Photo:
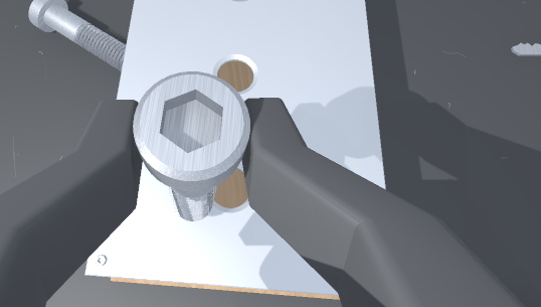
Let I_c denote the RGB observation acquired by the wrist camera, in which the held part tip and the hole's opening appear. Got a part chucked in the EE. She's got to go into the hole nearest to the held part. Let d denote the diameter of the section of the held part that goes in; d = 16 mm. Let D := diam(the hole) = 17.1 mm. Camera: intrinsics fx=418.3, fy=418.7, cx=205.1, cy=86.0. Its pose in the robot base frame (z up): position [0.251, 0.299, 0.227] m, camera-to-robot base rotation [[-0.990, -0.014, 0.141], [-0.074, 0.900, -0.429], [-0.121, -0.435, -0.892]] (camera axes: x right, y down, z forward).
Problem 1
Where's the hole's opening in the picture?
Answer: (230, 186)
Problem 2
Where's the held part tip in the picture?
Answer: (192, 200)
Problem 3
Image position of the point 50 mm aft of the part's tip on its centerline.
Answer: (192, 163)
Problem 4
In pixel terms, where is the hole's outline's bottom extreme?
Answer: (230, 207)
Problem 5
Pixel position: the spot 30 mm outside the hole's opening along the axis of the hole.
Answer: (232, 167)
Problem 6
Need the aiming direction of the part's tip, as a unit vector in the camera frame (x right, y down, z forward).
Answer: [-0.02, 0.45, 0.89]
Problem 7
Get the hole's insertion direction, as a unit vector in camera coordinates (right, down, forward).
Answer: [0.03, 0.43, 0.90]
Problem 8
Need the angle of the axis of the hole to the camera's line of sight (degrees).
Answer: 12°
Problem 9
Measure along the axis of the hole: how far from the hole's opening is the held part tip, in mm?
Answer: Can't tell exactly from nearly end-on: probably 4 to 22 mm. A look from the side would settle it.
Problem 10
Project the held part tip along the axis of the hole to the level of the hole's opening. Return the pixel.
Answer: (194, 205)
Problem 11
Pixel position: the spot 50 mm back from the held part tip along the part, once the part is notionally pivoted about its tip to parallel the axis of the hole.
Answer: (182, 166)
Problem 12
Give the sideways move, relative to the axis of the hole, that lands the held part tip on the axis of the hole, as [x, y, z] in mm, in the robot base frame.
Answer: [-13.9, -8.5, -1.3]
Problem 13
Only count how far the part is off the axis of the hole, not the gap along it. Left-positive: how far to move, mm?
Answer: -15 mm
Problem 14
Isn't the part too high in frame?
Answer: No
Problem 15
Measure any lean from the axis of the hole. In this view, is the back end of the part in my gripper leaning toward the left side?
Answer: No
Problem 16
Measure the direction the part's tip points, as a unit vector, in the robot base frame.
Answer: [0.14, 0.02, -0.99]
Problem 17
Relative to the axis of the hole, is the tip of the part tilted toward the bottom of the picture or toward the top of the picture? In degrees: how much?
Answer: down, 1°
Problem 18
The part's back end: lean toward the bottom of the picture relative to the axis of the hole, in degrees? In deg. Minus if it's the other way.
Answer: -1
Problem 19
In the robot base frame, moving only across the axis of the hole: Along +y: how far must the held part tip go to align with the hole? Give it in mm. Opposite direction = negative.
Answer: -9
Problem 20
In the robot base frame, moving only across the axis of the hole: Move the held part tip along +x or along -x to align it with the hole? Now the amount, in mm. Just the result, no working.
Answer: -x, 14 mm
